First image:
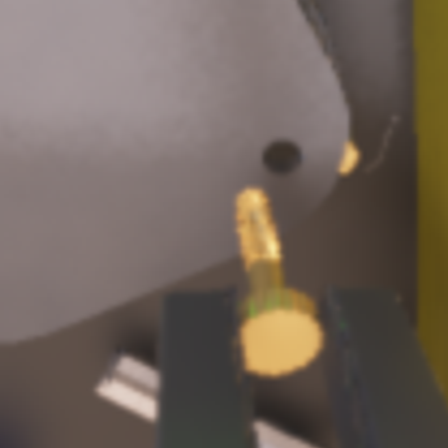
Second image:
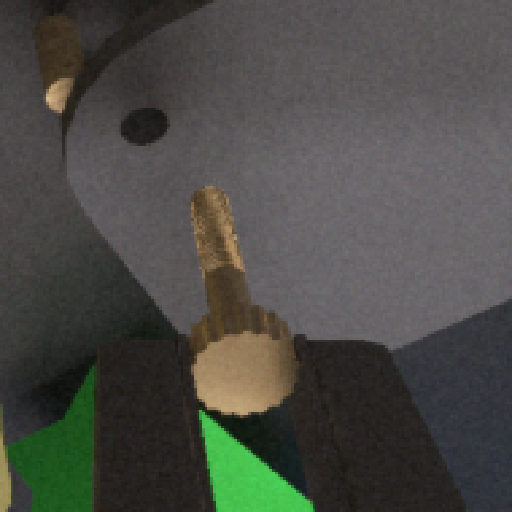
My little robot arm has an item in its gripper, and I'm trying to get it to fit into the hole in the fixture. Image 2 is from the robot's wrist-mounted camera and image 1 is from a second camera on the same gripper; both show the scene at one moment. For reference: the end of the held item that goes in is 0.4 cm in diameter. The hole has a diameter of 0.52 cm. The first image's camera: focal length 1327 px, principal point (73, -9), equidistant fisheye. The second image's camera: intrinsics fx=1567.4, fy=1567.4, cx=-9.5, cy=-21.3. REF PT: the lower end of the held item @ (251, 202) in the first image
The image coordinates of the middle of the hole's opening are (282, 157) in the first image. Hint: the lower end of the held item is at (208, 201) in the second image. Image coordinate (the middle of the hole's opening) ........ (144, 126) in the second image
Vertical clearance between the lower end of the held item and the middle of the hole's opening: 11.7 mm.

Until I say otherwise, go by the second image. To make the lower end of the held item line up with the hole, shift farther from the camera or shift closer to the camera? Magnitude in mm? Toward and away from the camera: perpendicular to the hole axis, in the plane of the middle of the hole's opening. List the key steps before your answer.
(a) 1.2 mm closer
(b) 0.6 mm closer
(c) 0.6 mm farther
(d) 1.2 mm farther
The second image: tip at (208, 201), hole at (144, 126)
The first image: tip at (251, 202), hole at (282, 157)
Let g be the gap along the axis, d the offset away from the second image's camera, and s the offset to the right in the second image
s ≈ 4.1 mm
In the second image it looks 8.8 mm out along the axis: 0.68 g + 0.73 d - 0.01 s = 8.8
In the first image it looks 5.1 mm out along the axis: 0.49 g - 0.86 d + 0.11 s = 5.1
Solving: g = 11.7 mm, d = 1.2 mm
=> a
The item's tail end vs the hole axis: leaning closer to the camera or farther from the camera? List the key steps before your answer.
If it were straight, the item would be seen about 46° from end-on
It's seen about 38° from end-on
Its tail end leans 46 - 38 = 8° closer to the camera, so its tip points farther from the camera
=> Closer
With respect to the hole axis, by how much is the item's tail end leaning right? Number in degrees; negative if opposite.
-4
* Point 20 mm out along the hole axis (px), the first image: (290, 241)
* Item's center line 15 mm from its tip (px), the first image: (266, 284)
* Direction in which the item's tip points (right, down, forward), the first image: [-0.01, -0.49, 0.87]
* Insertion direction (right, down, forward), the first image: [0.09, -0.38, 0.92]
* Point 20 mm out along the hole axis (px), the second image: (183, 265)
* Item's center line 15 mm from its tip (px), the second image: (229, 301)
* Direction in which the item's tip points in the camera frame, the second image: [-0.01, -0.49, 0.87]
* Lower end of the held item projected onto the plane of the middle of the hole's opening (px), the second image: (184, 124)
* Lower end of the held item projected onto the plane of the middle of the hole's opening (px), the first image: (249, 155)
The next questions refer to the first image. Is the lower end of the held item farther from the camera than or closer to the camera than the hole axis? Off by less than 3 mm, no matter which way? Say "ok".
ok
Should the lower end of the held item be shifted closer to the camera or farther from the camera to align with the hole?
Farther
